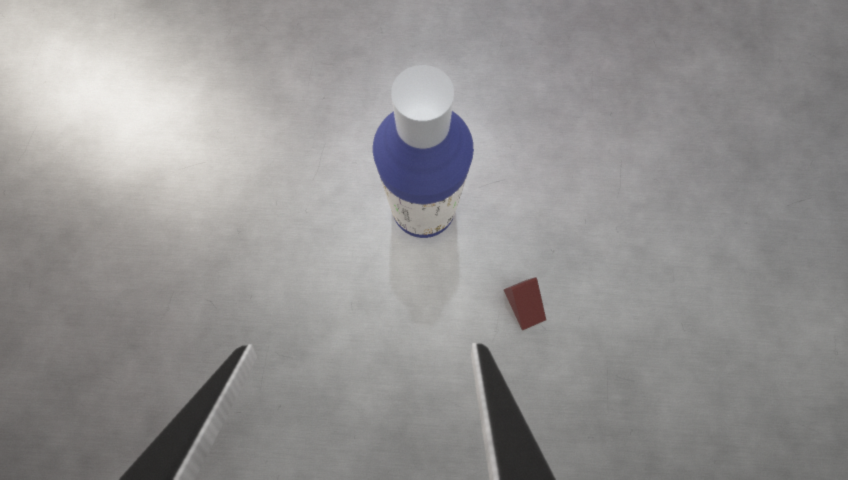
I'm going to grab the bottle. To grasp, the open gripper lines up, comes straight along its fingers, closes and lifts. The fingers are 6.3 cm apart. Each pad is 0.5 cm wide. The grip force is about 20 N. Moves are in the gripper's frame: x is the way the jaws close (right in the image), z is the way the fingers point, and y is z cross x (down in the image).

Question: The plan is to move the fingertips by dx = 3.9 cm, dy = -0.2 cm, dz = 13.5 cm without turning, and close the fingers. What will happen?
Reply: A finger hits the bottle on the way in.

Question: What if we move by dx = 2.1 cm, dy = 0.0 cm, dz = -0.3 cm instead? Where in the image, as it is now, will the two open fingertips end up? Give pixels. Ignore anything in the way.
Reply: (325, 358) and (547, 356)

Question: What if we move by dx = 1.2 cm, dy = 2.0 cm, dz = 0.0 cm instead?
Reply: (309, 390) and (502, 389)
